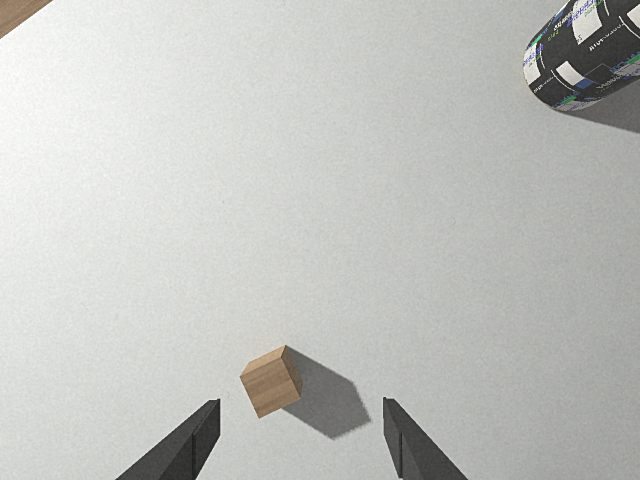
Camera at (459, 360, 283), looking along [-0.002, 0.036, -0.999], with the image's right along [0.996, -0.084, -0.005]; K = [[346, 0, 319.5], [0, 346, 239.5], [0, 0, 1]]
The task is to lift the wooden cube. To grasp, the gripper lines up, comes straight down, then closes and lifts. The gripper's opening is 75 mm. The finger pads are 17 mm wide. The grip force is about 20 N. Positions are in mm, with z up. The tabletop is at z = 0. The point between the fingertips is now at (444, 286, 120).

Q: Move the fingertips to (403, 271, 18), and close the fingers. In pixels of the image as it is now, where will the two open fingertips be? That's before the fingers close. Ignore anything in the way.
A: (208, 376) and (307, 376)

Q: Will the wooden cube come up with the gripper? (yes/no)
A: yes
